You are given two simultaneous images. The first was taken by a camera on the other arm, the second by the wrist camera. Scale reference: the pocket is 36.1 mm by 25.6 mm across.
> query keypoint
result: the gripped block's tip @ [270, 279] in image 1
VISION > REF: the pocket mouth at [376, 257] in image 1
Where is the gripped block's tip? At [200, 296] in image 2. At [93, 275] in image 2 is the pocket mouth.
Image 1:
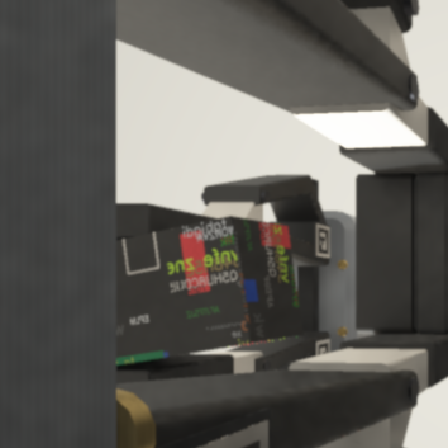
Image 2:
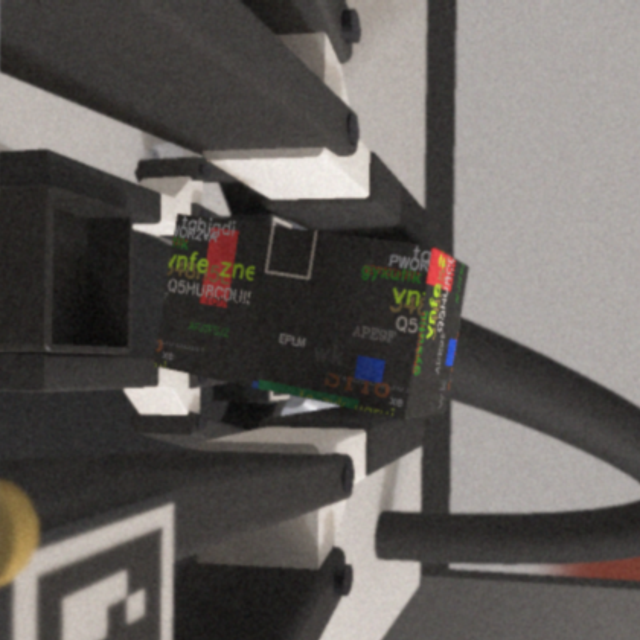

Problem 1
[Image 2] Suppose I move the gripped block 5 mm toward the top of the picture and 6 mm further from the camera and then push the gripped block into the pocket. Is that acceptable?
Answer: No. Tilt the gripped block's back end 8 deg toward the top of the picture and 7 deg further from the camera, pivoting on its tip. Then make that move, and slide it straight in.

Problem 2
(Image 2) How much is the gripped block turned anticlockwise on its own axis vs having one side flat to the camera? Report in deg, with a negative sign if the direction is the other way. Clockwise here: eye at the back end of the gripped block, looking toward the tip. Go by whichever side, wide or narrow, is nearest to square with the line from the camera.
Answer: 0
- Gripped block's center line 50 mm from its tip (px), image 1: [127, 306]
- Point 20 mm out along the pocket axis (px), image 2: [164, 274]
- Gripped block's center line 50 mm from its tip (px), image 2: [391, 328]
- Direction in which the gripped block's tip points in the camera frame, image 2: [-0.95, -0.17, 0.27]
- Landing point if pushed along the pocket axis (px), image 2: [78, 296]
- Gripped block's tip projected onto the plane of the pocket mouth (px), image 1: [383, 279]

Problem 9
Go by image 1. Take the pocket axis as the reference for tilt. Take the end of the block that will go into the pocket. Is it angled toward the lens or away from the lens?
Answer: Toward the lens

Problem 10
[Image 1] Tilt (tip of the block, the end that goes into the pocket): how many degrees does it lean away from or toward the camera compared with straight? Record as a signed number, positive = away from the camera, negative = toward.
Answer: -5°
